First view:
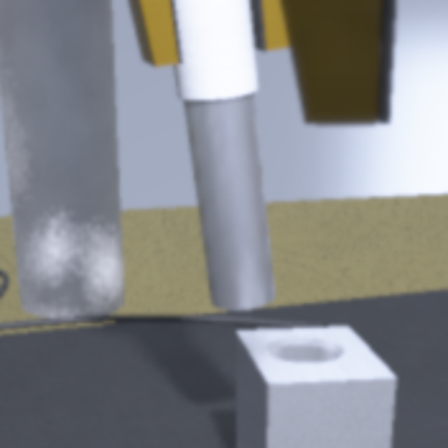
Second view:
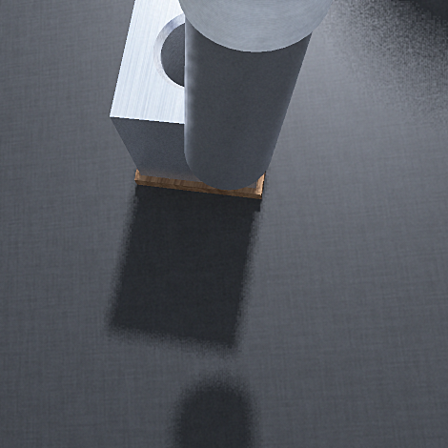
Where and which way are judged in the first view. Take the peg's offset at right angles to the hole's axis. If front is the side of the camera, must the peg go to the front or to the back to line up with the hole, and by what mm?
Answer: To the front, 30.4 mm.
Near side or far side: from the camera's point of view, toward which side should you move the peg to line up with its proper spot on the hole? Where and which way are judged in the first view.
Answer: Near side
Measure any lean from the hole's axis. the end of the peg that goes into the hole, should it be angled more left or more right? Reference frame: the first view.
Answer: left
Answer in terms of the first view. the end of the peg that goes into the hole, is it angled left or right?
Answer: right
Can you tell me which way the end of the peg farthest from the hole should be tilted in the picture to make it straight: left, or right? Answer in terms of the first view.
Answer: Right
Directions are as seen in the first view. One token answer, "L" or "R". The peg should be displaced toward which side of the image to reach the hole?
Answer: R
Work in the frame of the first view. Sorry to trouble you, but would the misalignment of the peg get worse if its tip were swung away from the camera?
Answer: Yes
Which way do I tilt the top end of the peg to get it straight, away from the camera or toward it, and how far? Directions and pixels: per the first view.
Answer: Away from the camera, 3 degrees
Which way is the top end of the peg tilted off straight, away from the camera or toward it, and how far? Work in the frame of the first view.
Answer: Toward the camera, 3 degrees
